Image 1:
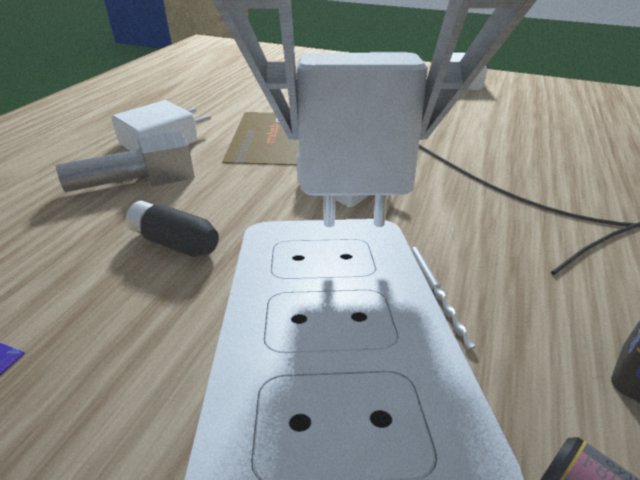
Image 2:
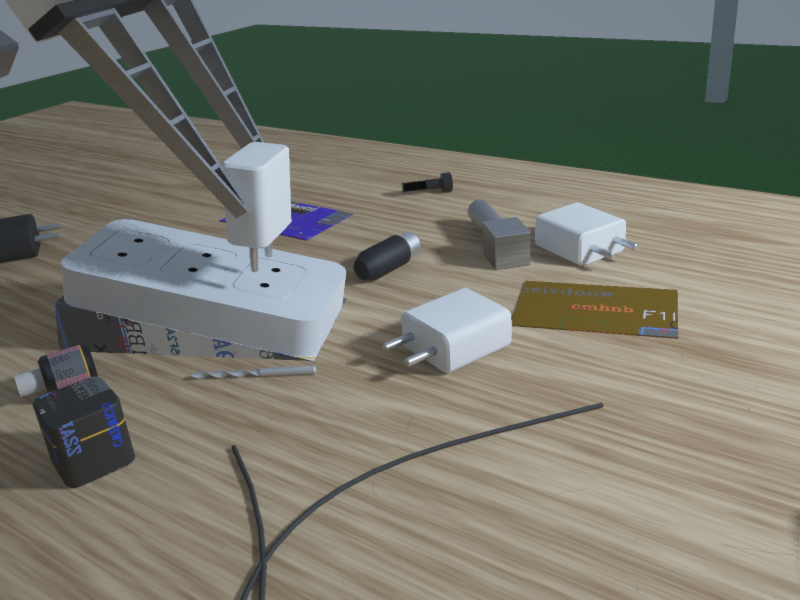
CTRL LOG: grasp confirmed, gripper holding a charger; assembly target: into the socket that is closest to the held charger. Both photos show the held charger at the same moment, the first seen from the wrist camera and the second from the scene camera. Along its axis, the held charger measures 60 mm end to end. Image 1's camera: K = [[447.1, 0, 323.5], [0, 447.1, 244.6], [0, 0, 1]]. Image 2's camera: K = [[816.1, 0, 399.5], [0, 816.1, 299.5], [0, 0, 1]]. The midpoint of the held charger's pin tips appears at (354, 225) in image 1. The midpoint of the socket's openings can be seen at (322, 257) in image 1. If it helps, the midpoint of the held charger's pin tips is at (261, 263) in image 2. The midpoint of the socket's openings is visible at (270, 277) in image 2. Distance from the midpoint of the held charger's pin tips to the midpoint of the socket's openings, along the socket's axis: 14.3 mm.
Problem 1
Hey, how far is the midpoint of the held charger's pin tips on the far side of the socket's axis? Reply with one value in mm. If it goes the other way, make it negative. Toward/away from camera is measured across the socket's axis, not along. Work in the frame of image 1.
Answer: 0

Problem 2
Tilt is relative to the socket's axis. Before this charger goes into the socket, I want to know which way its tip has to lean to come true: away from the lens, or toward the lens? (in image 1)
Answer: Toward the lens
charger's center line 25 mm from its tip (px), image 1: (356, 163)
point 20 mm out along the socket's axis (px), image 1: (322, 210)
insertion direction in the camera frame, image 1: [0.00, 0.90, 0.45]
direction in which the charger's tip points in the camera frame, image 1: [0.00, 0.84, 0.54]
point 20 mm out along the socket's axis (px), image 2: (272, 244)
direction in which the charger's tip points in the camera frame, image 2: [-0.03, 0.88, 0.47]
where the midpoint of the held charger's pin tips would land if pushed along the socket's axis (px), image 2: (260, 286)
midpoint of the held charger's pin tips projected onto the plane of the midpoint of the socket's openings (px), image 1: (353, 258)

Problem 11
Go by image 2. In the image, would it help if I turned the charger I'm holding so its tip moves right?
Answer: No

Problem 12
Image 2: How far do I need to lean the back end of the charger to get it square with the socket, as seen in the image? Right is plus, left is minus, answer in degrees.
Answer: 6°
